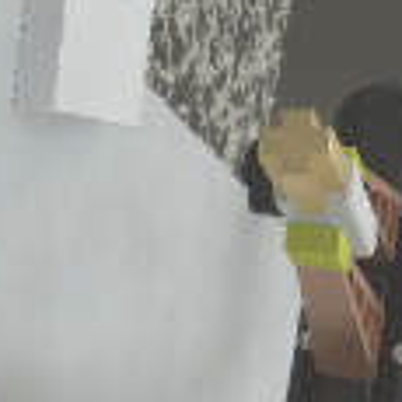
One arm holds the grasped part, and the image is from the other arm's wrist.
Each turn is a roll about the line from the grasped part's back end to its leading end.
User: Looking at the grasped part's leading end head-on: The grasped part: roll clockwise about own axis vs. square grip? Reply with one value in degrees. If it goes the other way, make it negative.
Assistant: -5.6
